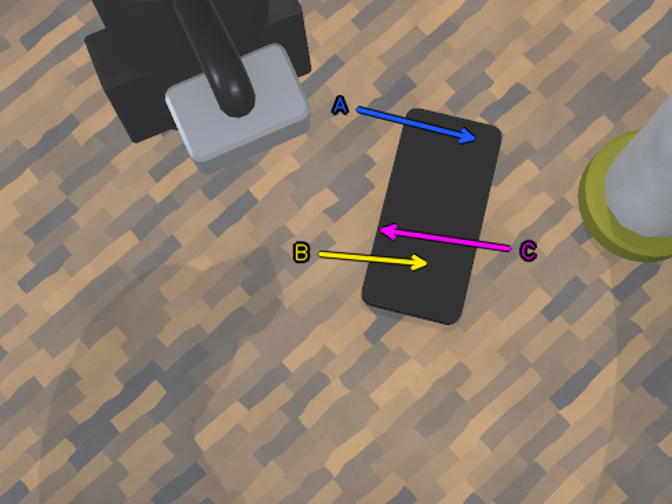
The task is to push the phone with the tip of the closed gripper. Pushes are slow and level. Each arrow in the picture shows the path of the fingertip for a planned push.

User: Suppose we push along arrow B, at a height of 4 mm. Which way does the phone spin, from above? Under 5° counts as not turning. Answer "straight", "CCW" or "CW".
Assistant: CCW
